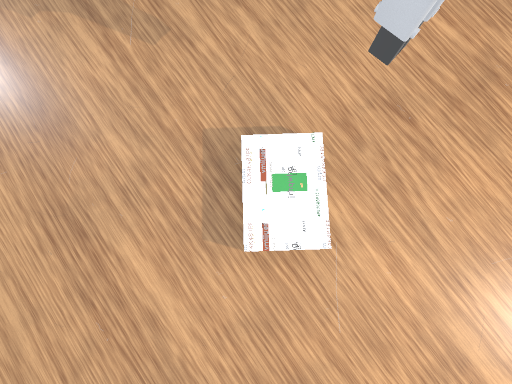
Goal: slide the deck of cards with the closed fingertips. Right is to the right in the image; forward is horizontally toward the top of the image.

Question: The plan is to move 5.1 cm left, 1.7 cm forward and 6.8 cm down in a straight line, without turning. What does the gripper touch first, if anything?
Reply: Nothing
